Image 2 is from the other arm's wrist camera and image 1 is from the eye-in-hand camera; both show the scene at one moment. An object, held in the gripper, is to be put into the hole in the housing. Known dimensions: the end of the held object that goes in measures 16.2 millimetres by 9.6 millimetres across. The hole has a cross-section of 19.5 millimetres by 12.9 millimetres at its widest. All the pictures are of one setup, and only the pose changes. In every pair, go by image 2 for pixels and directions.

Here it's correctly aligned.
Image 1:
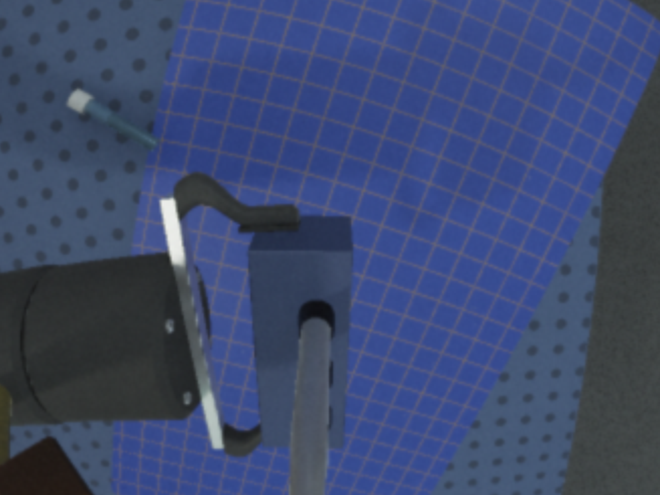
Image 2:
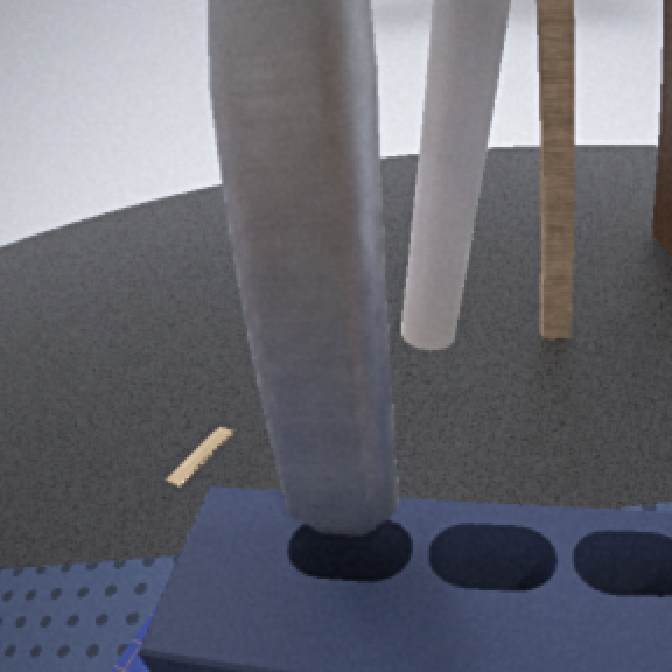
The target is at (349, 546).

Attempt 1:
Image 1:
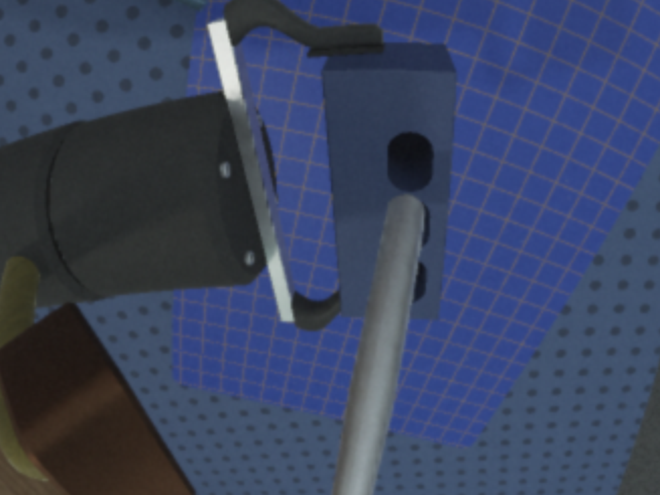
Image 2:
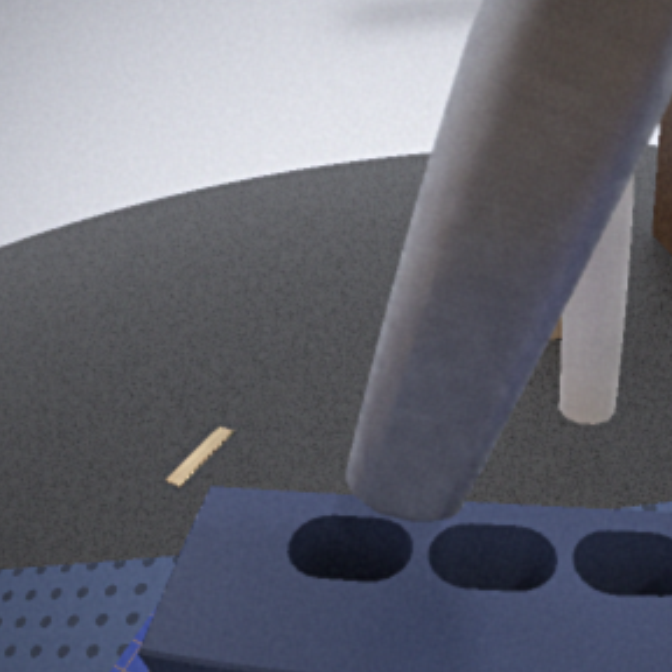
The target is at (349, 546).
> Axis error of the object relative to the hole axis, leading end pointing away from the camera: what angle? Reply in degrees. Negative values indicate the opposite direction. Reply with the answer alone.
11.6
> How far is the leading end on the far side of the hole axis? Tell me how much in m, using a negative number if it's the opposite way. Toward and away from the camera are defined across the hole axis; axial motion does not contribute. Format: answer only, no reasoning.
-0.0026
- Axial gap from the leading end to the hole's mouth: 0.0112 m

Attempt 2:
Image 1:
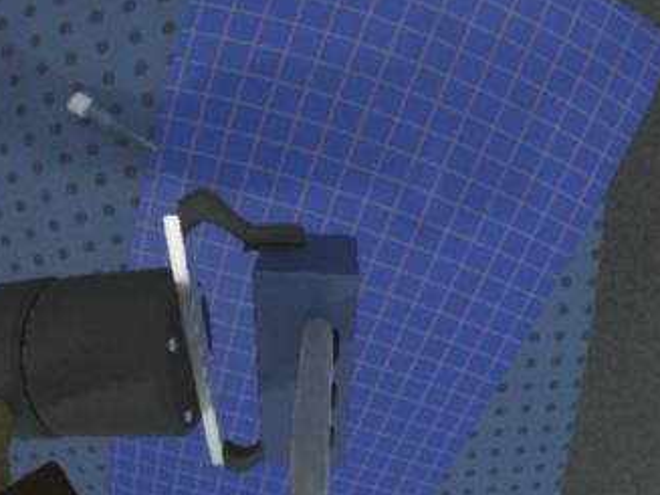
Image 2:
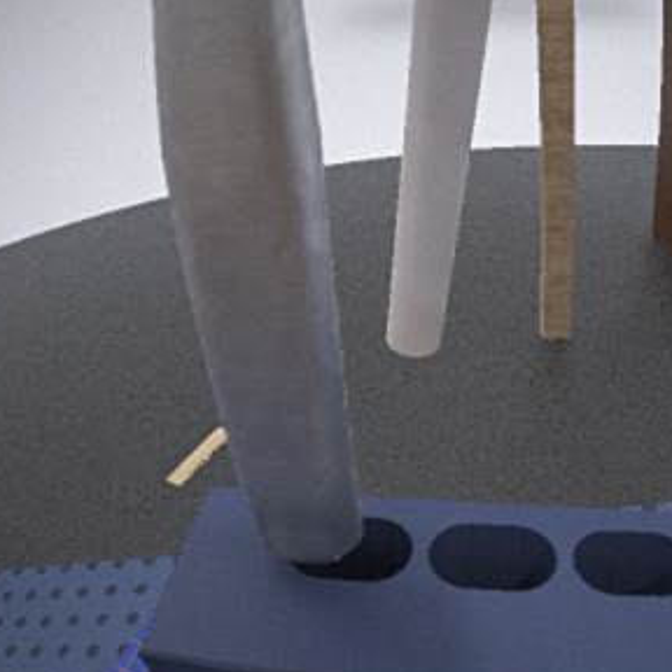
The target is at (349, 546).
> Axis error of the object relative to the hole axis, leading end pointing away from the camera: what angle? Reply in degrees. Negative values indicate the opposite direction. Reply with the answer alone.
0.4
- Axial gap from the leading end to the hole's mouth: 0.0002 m
